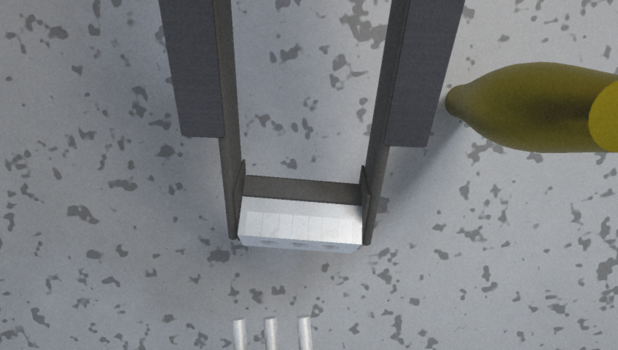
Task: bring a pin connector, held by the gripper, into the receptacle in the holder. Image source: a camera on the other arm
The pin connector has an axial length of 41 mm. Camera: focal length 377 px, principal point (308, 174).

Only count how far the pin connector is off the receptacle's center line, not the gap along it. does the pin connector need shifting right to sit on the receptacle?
yes

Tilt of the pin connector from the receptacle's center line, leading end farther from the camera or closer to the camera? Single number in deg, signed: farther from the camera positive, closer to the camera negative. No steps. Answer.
-13

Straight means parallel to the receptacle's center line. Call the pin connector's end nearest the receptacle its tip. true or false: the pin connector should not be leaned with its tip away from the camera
false

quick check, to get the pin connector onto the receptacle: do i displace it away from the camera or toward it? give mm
away from the camera, 8.6 mm

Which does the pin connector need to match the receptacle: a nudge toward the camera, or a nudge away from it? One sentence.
It needs a nudge away from the camera.

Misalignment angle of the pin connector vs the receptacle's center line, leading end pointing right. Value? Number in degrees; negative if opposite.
-10

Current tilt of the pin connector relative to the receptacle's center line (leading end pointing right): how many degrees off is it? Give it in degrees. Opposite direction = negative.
-10

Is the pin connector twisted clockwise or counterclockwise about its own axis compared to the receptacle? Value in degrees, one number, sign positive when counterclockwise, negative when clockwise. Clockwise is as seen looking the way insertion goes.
19

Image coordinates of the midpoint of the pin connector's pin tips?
(269, 317)

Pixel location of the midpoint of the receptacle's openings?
(298, 244)

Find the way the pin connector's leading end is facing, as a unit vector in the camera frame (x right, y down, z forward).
[-0.10, -0.99, 0.12]

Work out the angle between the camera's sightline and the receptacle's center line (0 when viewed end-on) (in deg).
80 degrees

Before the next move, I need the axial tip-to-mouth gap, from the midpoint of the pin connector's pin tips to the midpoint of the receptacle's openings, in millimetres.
27.5 mm

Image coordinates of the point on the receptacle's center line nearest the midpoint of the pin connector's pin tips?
(293, 319)
